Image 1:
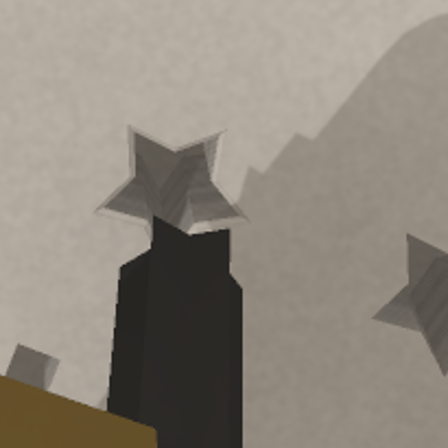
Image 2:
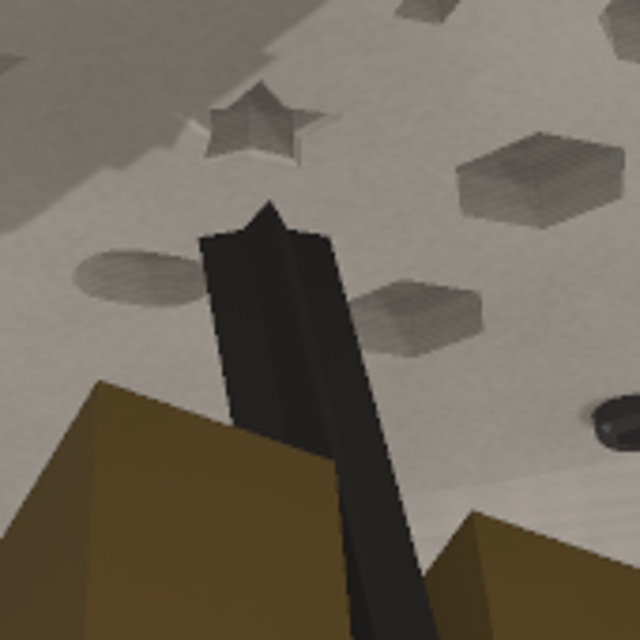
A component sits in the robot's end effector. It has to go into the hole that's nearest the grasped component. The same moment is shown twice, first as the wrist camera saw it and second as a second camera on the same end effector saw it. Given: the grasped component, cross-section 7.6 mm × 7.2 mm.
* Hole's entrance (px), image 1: (173, 193)
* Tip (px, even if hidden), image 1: (184, 256)
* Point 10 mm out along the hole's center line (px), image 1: (183, 262)
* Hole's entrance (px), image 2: (254, 130)
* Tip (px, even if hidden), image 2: (259, 246)
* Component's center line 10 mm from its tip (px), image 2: (291, 389)
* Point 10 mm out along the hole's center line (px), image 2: (265, 289)
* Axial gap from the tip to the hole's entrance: 7.8 mm
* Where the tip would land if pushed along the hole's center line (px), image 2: (251, 124)
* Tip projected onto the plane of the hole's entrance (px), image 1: (175, 202)

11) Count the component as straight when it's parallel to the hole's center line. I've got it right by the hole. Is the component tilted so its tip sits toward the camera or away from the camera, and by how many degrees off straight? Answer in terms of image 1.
Tip toward the camera, 17°

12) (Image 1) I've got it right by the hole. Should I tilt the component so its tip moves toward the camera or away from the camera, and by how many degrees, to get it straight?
Tip away from the camera, 17°

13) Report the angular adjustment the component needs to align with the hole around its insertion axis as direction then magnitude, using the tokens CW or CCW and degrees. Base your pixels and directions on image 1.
CCW 5

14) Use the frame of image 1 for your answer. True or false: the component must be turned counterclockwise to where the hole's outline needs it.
True

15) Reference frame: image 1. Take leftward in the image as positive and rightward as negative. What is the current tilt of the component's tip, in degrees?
-8°

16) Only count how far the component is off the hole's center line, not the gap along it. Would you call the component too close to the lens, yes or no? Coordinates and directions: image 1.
No

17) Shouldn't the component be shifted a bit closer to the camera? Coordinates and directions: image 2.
No
